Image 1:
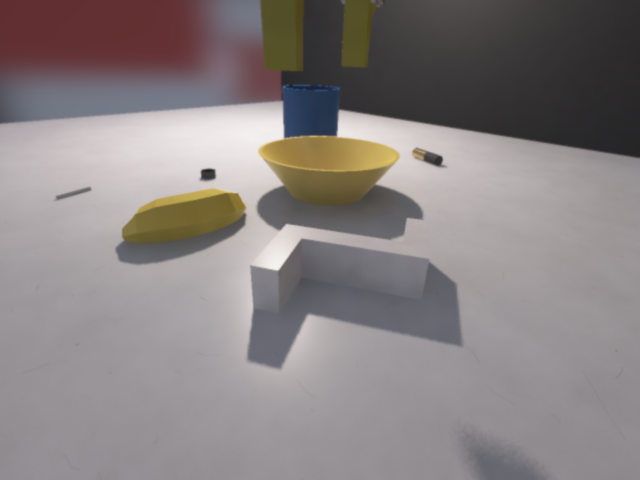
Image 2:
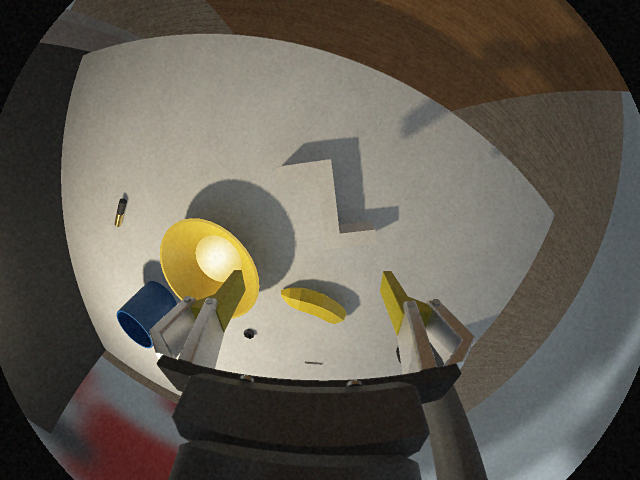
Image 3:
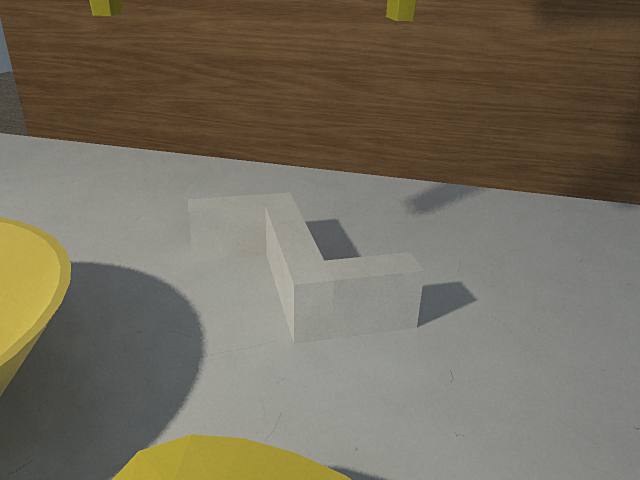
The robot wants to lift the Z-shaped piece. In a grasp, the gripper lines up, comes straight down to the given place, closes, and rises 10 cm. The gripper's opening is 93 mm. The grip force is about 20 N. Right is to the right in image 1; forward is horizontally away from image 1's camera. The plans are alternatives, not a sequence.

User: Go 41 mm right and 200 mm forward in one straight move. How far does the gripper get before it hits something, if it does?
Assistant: All the way

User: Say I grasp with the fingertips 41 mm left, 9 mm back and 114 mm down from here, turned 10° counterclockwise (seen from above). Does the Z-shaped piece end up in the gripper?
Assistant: No

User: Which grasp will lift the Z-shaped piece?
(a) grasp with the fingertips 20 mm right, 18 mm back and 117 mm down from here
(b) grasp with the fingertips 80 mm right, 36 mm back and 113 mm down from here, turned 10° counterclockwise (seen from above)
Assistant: (a)

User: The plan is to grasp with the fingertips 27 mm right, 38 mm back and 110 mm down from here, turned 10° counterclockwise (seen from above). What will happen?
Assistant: It's held firmly, and lifts cleanly.

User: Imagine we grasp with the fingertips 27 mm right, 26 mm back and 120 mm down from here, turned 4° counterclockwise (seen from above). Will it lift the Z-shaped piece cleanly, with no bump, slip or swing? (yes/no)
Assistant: yes

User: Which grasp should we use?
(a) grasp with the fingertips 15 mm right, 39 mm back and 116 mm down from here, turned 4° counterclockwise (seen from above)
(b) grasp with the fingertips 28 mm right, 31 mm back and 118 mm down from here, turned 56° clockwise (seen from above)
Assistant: (a)
